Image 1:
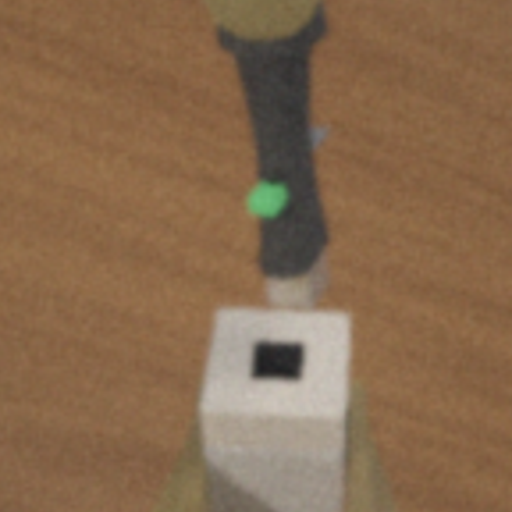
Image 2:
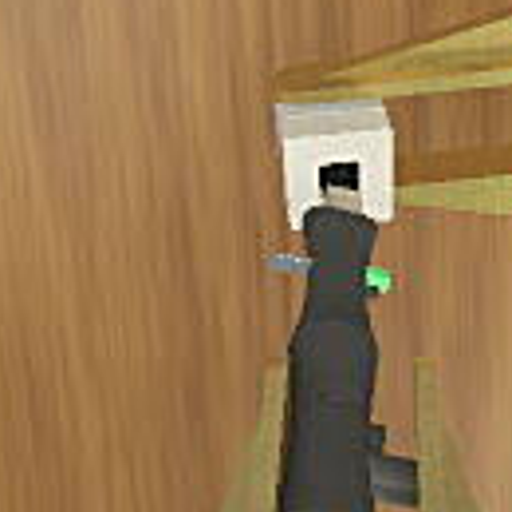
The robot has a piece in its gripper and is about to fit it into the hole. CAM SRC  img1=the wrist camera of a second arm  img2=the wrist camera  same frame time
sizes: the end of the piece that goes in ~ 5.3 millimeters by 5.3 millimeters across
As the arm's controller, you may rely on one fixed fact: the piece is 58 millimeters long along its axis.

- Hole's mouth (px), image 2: (340, 180)
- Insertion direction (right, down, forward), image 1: [0.01, 0.74, 0.67]
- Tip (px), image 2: (341, 202)
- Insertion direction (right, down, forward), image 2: [-0.14, -0.53, 0.84]
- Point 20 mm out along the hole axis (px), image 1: (274, 232)
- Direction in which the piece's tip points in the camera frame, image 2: [0.02, -0.61, 0.79]
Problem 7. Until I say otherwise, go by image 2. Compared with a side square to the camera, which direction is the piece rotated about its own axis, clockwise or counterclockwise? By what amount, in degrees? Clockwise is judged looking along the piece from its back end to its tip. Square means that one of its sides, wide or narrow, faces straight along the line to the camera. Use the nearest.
Hard to tell from this view: somewhere between 36.0° clockwise and 4.0° clockwise. A closer look or another angle would help.
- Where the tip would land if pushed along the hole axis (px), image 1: (299, 354)
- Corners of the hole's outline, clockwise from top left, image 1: (255, 340), (305, 342), (302, 381), (250, 378)
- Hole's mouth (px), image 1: (278, 360)
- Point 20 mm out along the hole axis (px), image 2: (358, 254)
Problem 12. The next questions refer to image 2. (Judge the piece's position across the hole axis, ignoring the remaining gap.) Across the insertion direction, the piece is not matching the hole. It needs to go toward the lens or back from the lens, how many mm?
Back from the lens, 2.6 mm.
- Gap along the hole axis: 10.1 mm
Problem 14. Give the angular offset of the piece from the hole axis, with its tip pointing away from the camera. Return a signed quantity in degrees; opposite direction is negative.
-3.4
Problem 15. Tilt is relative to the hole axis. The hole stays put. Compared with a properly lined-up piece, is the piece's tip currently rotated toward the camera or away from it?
The tip is rotated 3.4° toward the camera.
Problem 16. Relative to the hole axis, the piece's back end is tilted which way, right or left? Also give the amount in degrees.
Left, 10.2°
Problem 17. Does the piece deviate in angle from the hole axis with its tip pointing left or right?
Right
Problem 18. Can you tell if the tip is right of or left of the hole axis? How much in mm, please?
Left, 0.6 mm
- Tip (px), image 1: (299, 293)
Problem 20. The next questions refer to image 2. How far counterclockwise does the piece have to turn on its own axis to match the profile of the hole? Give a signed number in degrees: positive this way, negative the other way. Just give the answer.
16.6
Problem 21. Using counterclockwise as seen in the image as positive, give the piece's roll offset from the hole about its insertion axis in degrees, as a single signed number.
-16.6
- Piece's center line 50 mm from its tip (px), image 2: (327, 480)
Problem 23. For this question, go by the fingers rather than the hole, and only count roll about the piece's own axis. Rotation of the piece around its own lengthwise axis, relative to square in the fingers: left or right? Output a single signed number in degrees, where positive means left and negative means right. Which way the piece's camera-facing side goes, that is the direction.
-16.6
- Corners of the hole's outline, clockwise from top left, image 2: (319, 165), (358, 161), (360, 195), (321, 199)
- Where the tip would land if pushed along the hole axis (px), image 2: (332, 167)
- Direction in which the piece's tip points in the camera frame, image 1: [0.09, 0.84, 0.53]
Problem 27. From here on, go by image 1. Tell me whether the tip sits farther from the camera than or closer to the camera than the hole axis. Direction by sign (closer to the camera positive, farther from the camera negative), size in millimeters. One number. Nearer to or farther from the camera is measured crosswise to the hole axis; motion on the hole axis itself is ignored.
-0.8
